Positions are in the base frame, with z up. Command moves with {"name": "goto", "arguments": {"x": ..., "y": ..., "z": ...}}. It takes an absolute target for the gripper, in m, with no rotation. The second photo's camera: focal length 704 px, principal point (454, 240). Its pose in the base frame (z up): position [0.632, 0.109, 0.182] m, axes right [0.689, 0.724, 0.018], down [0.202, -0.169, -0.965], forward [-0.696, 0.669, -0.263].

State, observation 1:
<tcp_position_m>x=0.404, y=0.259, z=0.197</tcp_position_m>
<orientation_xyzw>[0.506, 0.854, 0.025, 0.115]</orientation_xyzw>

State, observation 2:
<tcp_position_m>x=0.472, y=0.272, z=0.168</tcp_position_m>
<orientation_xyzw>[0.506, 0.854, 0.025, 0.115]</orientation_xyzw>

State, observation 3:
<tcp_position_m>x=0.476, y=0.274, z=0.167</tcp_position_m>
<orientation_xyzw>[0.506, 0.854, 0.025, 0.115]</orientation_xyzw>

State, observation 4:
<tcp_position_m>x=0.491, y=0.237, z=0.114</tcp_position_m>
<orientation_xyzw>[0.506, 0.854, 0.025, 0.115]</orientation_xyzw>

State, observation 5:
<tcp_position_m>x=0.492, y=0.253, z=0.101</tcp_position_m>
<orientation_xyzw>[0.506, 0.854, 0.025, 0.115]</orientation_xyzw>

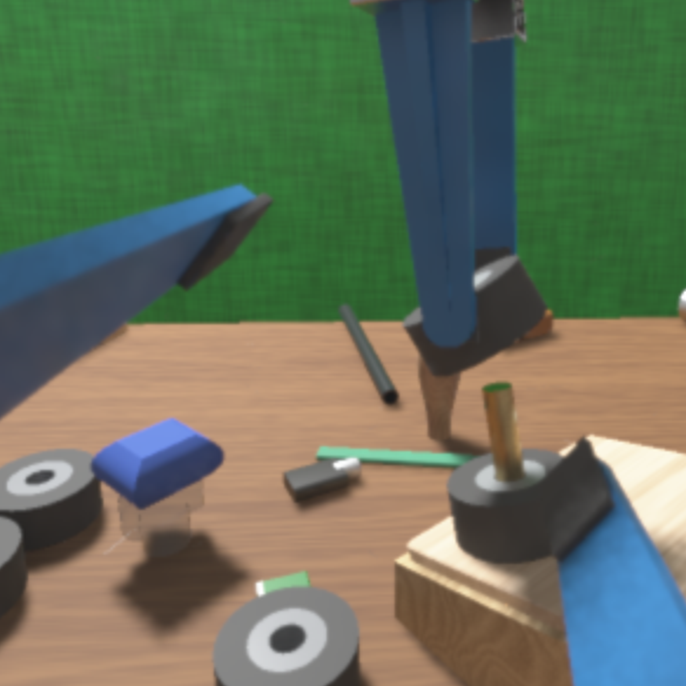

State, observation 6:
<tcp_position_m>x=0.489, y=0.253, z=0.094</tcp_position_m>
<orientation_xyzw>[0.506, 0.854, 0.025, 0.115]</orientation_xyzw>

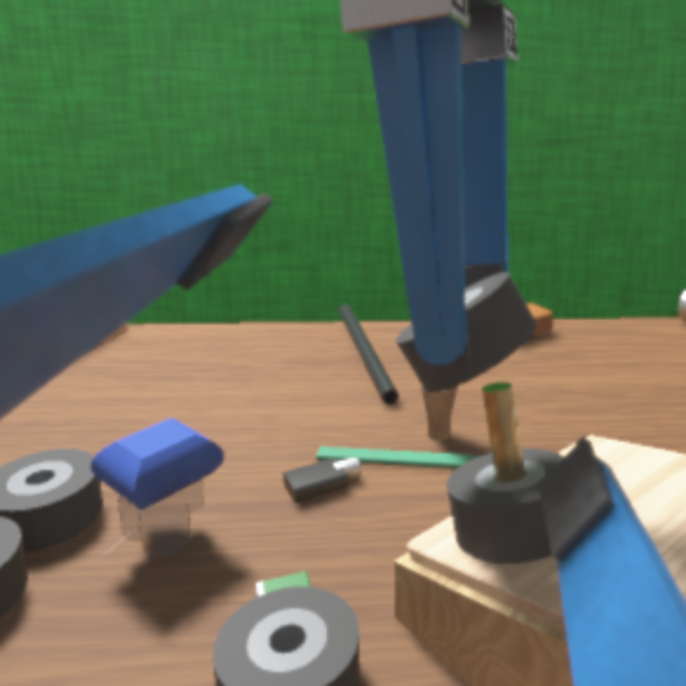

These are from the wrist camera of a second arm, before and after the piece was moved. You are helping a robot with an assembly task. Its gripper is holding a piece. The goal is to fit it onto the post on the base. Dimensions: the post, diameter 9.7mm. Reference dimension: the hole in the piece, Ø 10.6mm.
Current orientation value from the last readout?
[0.506, 0.854, 0.025, 0.115]
